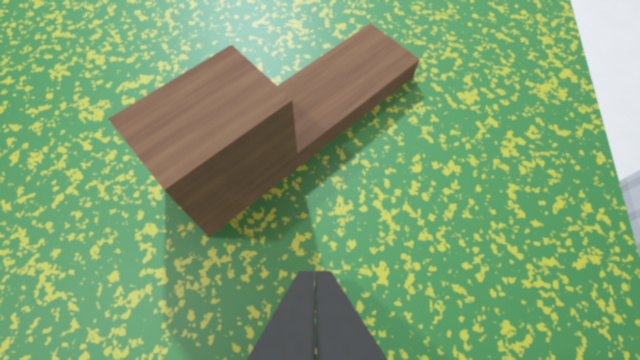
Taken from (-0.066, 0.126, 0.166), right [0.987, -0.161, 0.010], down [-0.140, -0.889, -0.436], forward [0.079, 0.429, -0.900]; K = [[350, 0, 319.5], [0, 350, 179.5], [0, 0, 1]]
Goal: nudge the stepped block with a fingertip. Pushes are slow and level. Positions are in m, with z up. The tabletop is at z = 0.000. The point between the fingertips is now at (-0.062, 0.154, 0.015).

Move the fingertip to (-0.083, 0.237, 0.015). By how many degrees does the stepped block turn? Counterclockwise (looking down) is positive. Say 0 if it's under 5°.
-18

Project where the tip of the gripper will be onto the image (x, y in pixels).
(250, 120)

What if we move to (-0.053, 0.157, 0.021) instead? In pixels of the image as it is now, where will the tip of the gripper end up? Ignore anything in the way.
(334, 260)

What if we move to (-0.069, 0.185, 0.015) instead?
(289, 209)

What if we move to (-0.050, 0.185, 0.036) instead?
(331, 184)
